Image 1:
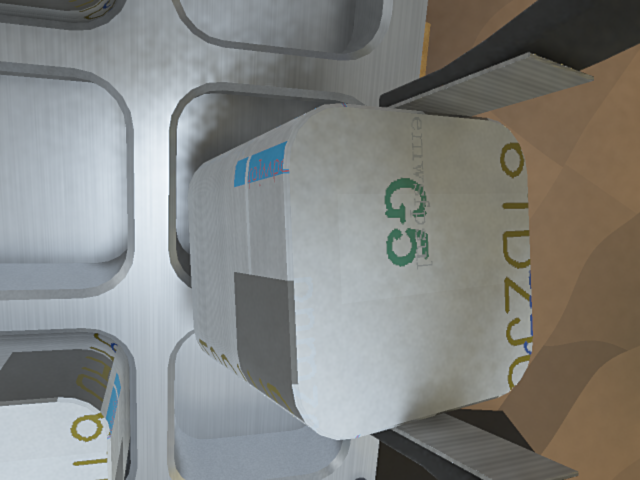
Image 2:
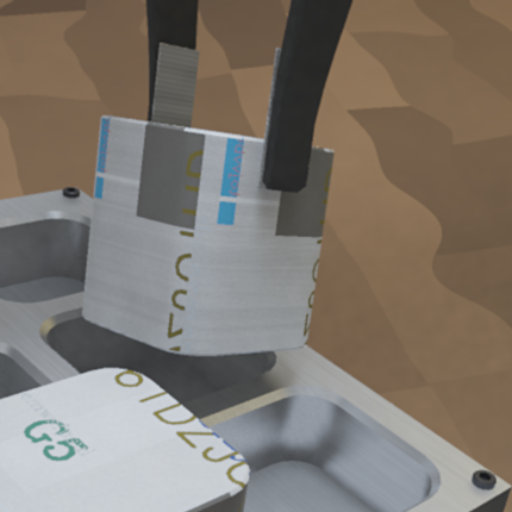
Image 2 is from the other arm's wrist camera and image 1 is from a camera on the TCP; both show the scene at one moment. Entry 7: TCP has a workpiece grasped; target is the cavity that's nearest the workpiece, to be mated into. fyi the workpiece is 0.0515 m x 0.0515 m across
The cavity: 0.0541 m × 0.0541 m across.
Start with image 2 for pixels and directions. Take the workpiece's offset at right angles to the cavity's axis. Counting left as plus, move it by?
10.1 mm

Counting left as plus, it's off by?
-10.1 mm

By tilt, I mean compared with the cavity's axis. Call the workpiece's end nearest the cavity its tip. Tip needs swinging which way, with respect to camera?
Away from the camera.

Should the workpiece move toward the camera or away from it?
away
